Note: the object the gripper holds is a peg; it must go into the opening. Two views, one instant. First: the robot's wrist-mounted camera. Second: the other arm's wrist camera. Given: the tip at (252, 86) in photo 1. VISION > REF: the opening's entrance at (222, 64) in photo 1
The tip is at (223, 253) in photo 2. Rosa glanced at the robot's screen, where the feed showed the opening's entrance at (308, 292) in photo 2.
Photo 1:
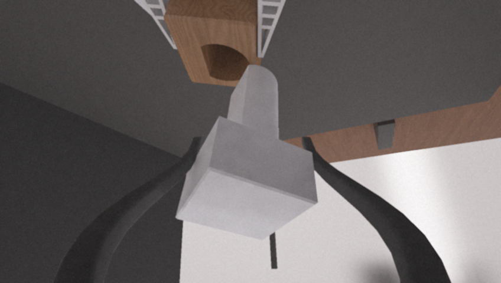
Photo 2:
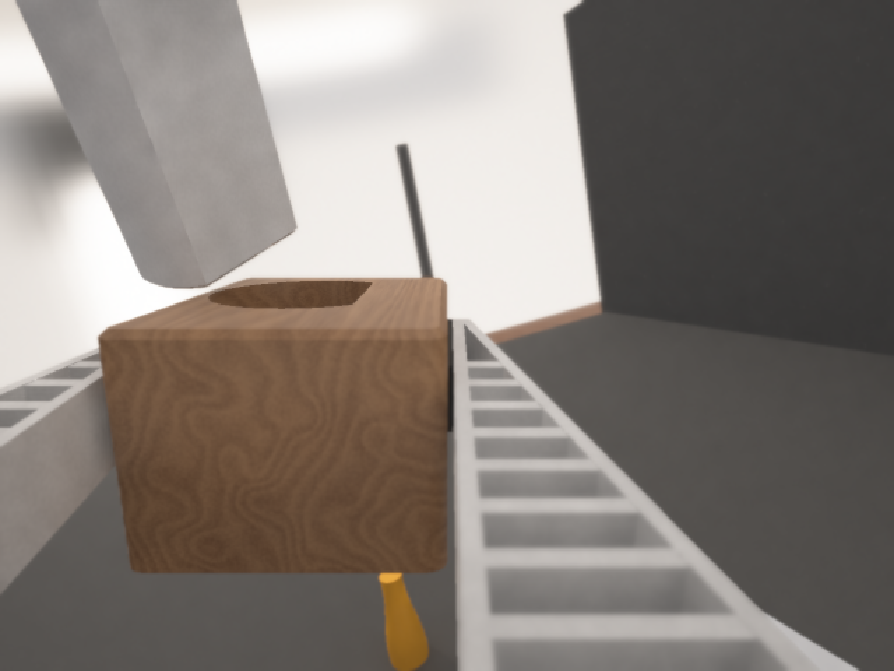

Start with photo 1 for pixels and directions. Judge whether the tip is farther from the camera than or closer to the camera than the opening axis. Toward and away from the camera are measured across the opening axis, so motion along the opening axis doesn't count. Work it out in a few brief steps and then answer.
Photo 1: tip at (252, 86), opening at (222, 64)
Photo 2: tip at (223, 253), opening at (308, 292)
Let g be the gap along the axis, d the offset away from photo 1's camera, and s the offset to the right in photo 1
s ≈ 25.4 mm
In photo 1 it looks 9.4 mm out along the axis: 0.81 g + 0.58 d - 0.04 s = 9.4
In photo 2 it looks 10.2 mm out along the axis: 0.99 g + 0.13 d + 0.06 s = 10.2
Solving: g = 7.8 mm, d = 7.0 mm
Answer: Farther
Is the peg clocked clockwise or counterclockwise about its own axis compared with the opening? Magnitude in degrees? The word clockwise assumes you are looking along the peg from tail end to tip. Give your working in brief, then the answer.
Across its tip, its midline runs from (235, 78) to (268, 93)
Matched to the opening, that would run from (234, 85) to (270, 86)
So it's rolled about 27° clockwise
Answer: 27° clockwise
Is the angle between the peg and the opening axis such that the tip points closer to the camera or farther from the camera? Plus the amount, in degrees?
21° farther
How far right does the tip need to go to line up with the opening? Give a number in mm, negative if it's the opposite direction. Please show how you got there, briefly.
Tip at (252, 86), opening at (222, 64)
Gap along the axis ≈ 7.8 mm
Pushed straight in, it lands at (254, 77)
Its miss has a component of 33.7 px right
Scale that way ≈ 1.33 px/mm
Offset = 33.7 / 1.33 = 25.3 mm
Answer: -25.3
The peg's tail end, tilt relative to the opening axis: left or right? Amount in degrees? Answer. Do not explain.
2° right
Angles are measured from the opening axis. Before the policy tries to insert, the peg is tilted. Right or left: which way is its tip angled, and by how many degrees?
Left, 2 degrees
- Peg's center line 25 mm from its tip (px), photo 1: (250, 107)
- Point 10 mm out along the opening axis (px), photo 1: (219, 75)
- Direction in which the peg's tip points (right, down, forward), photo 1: [0.06, -0.75, 0.66]
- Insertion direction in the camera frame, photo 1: [0.15, -0.92, 0.35]
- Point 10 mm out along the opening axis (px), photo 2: (305, 248)
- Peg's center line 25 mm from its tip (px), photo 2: (187, 151)
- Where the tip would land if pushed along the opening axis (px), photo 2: (226, 285)
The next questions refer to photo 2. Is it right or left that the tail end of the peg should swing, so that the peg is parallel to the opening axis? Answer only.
Right
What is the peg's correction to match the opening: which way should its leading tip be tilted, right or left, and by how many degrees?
Left, 12 degrees
